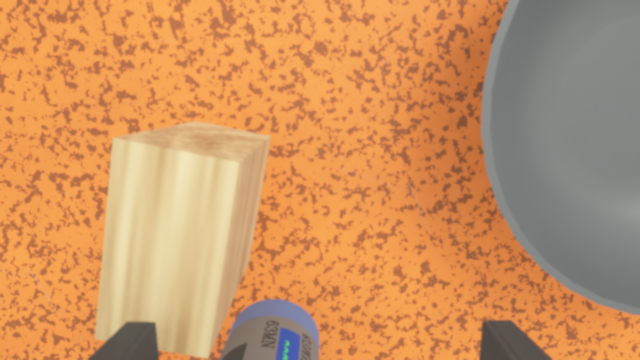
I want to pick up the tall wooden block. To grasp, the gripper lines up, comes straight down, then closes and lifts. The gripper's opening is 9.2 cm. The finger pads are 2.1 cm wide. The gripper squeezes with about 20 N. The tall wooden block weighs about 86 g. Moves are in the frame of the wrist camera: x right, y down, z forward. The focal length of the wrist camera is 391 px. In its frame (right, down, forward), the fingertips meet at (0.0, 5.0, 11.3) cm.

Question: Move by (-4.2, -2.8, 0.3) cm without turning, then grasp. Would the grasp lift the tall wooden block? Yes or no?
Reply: Yes

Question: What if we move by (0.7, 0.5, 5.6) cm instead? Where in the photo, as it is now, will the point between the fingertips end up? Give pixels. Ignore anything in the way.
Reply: (335, 306)
